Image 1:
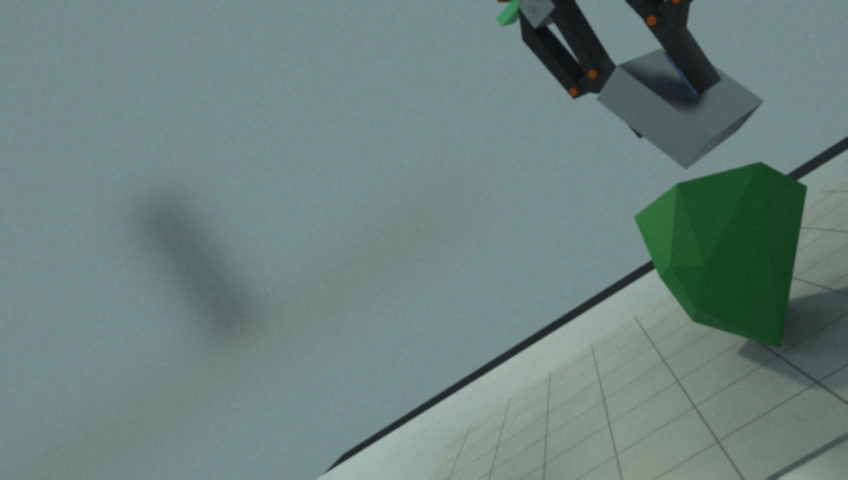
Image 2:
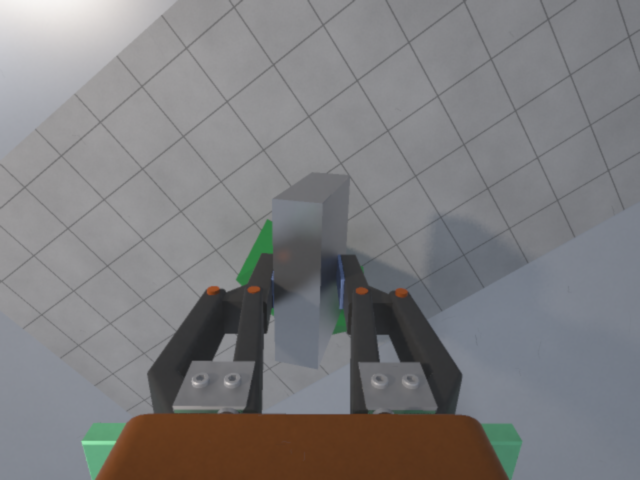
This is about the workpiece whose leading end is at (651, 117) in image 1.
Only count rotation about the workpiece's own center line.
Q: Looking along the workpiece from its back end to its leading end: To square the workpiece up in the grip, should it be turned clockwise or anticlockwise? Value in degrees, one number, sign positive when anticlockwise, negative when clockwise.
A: +16
